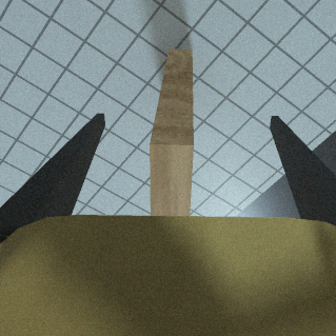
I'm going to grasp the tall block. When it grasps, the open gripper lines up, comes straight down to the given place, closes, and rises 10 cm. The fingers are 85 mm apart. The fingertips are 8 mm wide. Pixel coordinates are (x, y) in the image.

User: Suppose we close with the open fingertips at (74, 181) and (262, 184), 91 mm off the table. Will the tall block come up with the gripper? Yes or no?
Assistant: Yes
